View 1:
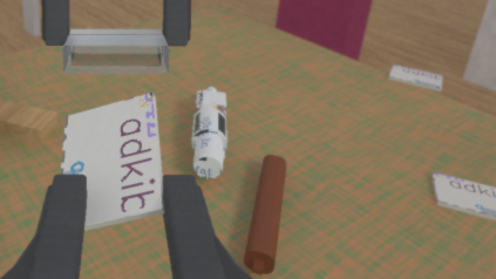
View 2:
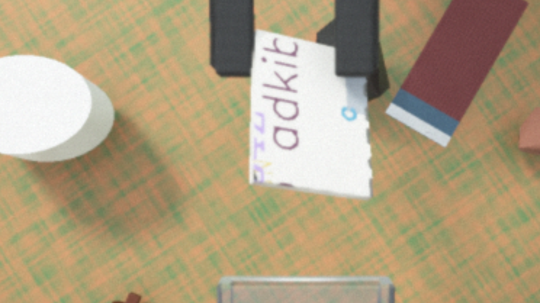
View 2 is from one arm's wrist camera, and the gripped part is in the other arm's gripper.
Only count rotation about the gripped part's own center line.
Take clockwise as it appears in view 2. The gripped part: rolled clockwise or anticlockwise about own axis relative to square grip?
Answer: Clockwise
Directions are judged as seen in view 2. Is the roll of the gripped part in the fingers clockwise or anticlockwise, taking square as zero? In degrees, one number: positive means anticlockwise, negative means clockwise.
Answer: -22
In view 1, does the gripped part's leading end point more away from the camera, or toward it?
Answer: Away
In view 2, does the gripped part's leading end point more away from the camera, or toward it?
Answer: Toward
